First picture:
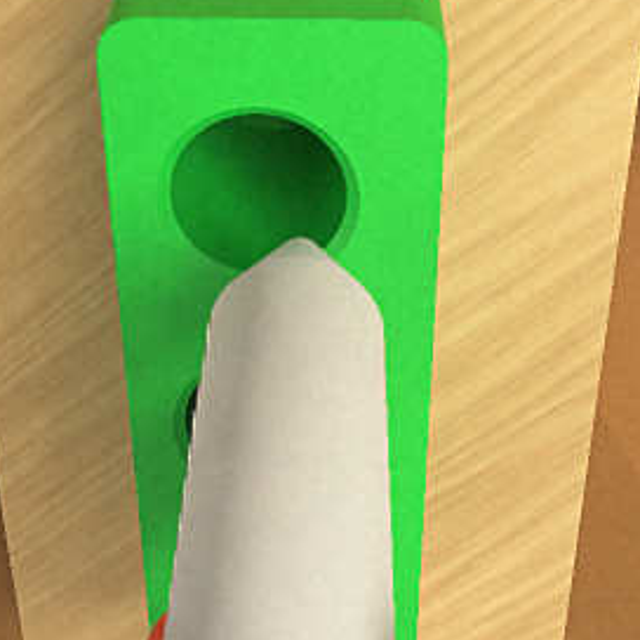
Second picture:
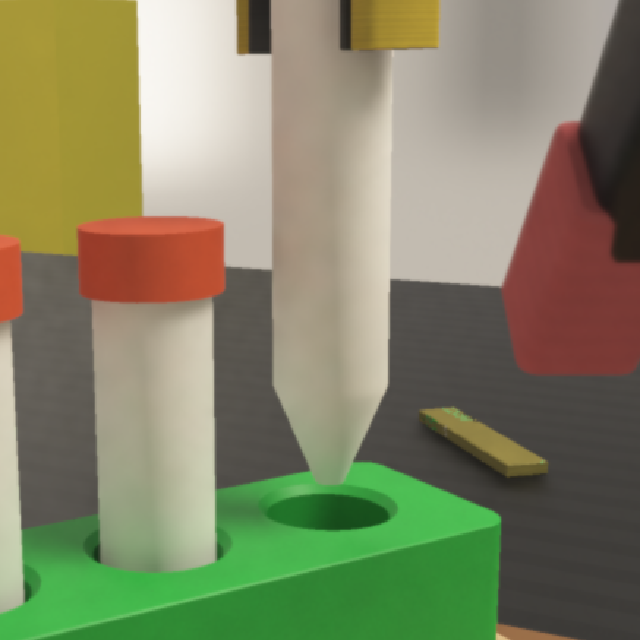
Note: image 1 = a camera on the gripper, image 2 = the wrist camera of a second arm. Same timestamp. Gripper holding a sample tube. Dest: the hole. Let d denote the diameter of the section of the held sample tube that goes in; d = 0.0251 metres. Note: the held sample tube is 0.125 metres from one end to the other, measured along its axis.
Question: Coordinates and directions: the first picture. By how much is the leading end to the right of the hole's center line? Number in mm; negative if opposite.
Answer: 7

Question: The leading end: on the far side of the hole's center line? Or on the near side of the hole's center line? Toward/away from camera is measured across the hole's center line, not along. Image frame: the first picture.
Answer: Far side
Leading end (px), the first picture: (300, 255)
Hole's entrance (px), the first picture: (258, 201)
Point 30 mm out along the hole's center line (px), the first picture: (248, 303)
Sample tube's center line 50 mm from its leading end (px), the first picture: (289, 455)
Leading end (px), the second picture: (329, 480)
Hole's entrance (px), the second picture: (327, 505)
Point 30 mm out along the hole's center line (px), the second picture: (328, 381)
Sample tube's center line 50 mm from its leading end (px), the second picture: (330, 261)
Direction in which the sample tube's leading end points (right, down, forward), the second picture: [0.03, 0.97, 0.22]
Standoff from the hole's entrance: 9 mm
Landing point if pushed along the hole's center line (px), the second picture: (329, 518)
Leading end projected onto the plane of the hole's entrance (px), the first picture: (301, 227)

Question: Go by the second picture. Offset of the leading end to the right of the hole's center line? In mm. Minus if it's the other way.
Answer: 0
